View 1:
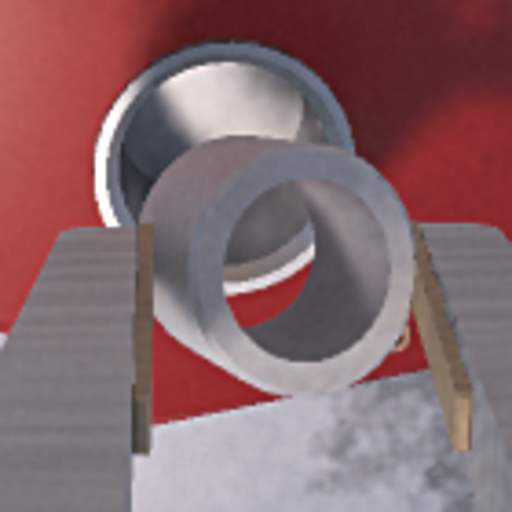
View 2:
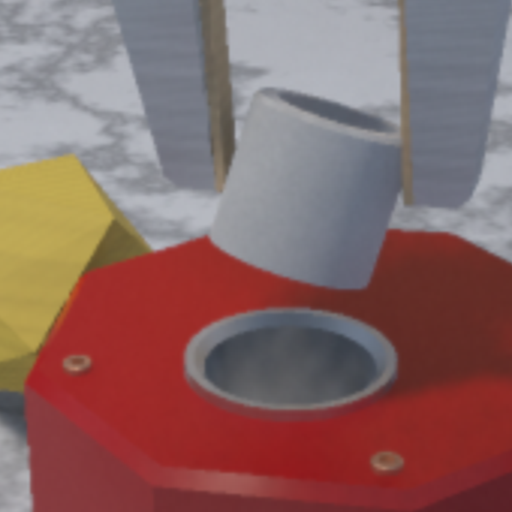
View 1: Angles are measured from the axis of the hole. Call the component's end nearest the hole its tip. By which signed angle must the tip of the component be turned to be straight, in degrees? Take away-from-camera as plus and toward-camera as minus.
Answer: -14°

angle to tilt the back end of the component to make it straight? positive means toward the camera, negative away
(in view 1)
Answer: -14°

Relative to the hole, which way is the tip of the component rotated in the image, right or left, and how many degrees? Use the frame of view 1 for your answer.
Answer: Left, 16 degrees

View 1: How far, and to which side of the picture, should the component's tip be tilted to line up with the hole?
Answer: 16° to the right

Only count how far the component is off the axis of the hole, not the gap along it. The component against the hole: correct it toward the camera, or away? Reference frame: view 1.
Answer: toward the camera

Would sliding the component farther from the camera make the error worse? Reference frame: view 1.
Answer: Yes
